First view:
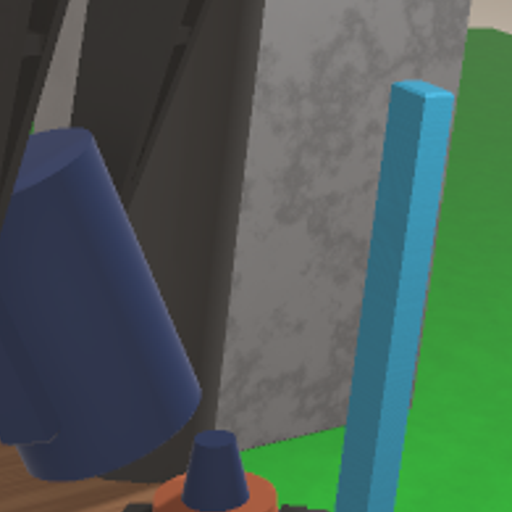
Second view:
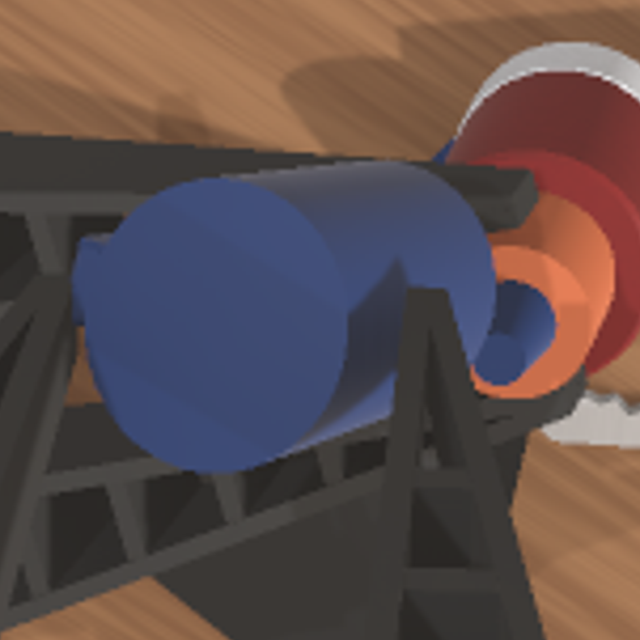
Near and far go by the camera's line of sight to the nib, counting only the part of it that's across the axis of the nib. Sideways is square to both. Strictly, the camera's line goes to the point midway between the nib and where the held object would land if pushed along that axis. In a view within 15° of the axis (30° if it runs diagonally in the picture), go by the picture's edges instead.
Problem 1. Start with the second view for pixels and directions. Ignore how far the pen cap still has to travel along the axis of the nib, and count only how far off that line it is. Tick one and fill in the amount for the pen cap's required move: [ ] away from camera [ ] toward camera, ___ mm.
Away from camera, 4.1 mm
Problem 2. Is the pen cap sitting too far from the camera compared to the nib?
No
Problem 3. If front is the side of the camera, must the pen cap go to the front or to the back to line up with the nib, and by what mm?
To the back, 4.1 mm.
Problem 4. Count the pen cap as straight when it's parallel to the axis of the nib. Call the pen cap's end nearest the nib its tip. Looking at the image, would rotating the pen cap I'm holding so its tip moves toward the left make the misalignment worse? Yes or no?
No
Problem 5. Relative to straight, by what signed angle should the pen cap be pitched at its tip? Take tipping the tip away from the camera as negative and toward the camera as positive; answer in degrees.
+13°
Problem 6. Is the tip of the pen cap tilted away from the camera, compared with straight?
Yes
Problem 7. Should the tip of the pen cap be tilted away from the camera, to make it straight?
No
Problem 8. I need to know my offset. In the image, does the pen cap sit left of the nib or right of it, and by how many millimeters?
Left of it, 11.3 mm
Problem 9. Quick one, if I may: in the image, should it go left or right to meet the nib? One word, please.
right
